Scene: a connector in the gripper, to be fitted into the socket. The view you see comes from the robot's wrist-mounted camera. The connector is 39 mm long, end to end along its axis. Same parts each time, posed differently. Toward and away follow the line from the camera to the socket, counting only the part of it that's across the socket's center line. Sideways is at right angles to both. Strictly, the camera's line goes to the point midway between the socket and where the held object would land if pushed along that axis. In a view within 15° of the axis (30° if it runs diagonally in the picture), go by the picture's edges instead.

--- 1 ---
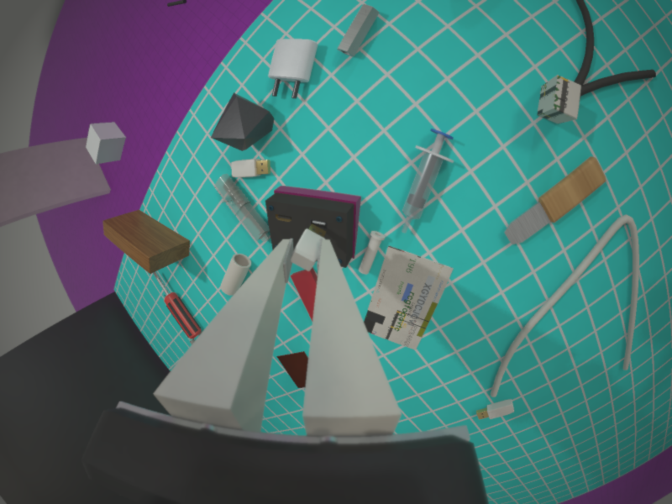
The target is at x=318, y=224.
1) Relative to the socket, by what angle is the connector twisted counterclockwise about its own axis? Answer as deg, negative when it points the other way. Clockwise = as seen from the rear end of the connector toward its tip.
-28.2
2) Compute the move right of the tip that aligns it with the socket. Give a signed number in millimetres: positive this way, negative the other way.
-2.1
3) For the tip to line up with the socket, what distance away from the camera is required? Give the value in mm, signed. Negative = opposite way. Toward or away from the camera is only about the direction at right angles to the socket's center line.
1.6
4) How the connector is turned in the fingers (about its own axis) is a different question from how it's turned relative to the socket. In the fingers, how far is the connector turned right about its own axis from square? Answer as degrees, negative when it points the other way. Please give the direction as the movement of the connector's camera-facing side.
27.6
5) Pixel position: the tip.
x=317, y=229

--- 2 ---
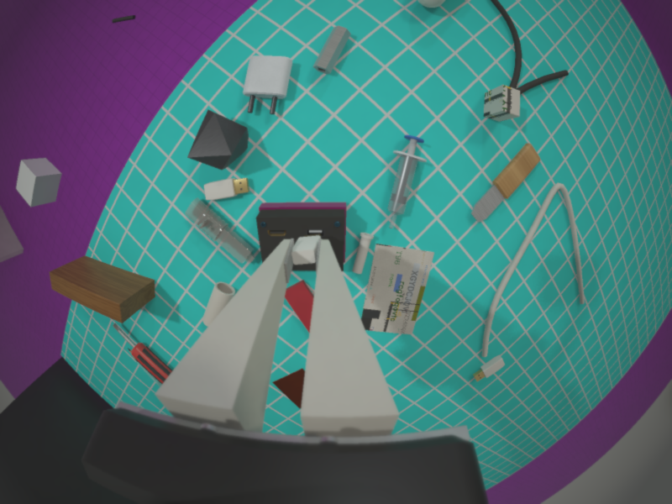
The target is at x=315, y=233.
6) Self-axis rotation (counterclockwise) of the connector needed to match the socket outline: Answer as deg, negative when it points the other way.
-7.5
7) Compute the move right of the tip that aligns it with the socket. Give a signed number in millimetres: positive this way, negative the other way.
1.5
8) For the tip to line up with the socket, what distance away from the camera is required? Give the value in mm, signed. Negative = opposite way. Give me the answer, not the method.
1.5
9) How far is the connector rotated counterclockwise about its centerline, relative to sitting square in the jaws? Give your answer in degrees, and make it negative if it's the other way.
7.2
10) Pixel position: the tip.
x=312, y=237

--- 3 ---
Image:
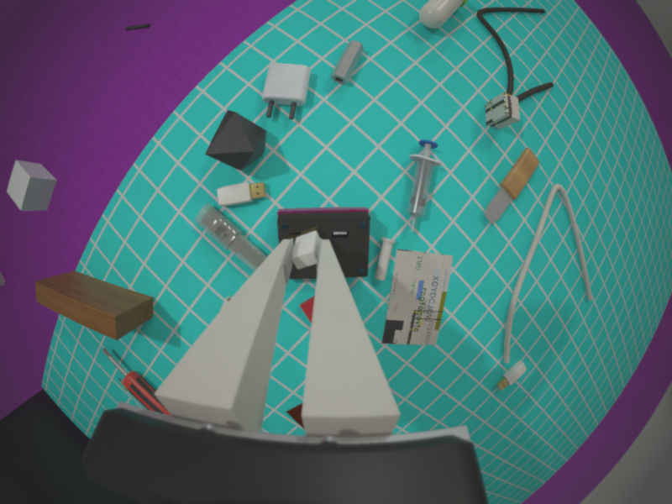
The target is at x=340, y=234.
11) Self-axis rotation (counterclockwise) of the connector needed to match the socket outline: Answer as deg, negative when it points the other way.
-21.3
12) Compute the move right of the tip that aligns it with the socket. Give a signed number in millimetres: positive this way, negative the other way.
21.2
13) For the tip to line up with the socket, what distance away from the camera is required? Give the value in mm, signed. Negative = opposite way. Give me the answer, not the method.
5.4
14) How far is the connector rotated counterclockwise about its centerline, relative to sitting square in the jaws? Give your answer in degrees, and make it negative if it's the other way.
21.3
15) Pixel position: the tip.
x=310, y=231

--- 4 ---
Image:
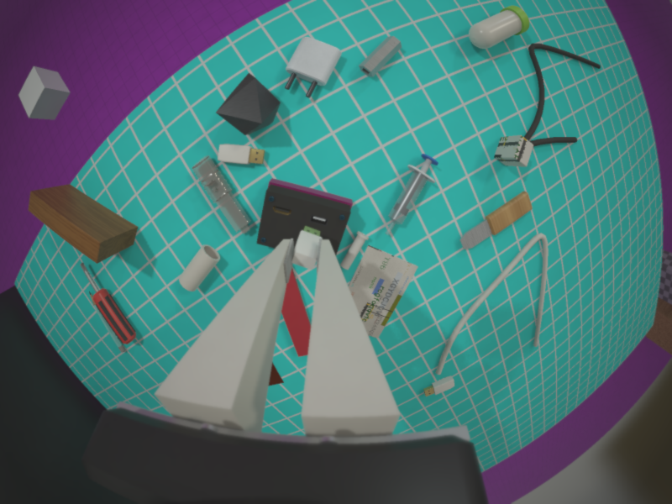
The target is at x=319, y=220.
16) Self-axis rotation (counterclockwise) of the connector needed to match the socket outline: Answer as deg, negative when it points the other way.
5.0
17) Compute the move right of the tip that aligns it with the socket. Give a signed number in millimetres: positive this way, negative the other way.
4.0
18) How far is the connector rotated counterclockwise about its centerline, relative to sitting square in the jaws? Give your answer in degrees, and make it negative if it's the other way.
-21.2
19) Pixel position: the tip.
x=311, y=231

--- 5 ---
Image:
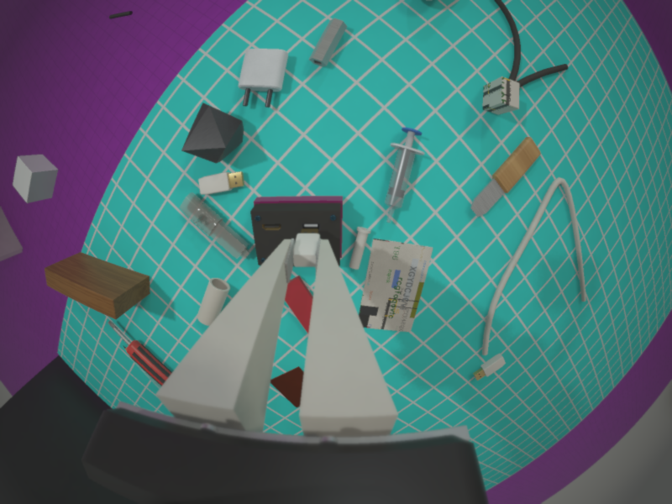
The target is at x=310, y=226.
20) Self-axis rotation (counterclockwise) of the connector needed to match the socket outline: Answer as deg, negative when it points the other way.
0.0
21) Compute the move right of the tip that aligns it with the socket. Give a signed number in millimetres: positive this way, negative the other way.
0.0
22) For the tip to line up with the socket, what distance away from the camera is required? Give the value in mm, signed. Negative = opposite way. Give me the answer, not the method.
0.0
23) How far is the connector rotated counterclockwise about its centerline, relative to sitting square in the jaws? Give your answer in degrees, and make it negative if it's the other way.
0.0
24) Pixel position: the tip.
x=310, y=231

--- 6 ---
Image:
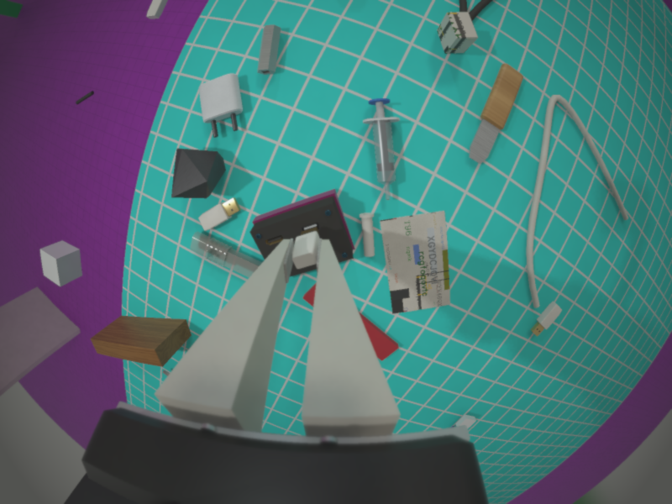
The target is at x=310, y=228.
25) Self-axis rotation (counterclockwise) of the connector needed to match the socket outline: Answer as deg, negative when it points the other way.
0.0
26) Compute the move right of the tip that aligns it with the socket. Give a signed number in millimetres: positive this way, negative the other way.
-0.1
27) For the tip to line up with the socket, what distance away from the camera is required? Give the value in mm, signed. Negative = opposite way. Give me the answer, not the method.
-0.1
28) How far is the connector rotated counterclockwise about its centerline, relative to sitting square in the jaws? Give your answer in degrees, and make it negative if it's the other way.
19.5
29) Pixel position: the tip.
x=310, y=231

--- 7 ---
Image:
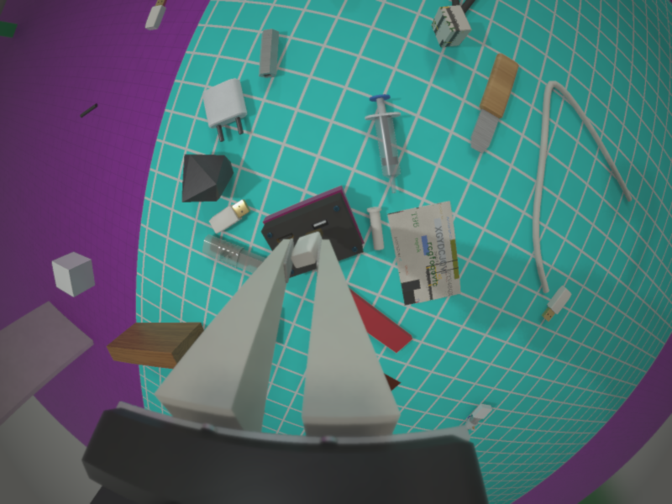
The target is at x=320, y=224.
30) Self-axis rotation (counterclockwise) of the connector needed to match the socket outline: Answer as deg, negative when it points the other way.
1.1
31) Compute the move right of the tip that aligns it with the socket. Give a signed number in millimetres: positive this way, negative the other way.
3.3
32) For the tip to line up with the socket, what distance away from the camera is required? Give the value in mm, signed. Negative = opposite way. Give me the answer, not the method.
-1.9
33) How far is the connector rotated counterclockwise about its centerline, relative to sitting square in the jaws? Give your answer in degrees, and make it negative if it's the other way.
21.7
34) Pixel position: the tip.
x=314, y=233

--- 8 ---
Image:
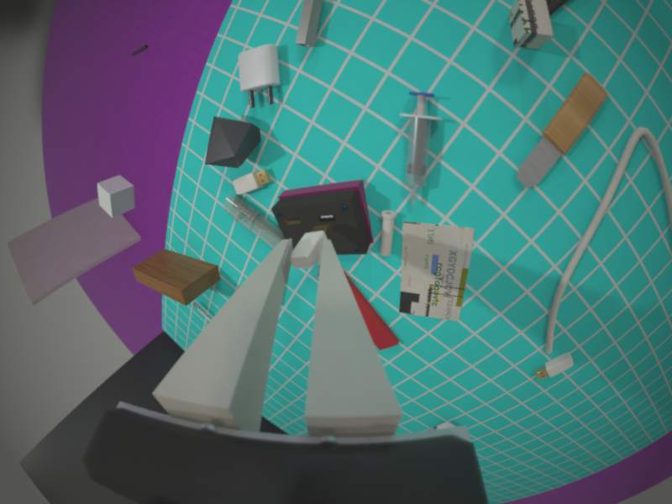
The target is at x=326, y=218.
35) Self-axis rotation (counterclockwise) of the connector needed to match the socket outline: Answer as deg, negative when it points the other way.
-4.3
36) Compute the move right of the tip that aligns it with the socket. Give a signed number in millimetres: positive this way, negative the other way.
-1.3
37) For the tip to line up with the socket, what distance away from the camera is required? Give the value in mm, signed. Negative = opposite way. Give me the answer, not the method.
-1.0
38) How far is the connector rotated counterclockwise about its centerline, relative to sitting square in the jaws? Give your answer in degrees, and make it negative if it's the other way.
21.4
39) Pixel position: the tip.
x=323, y=227
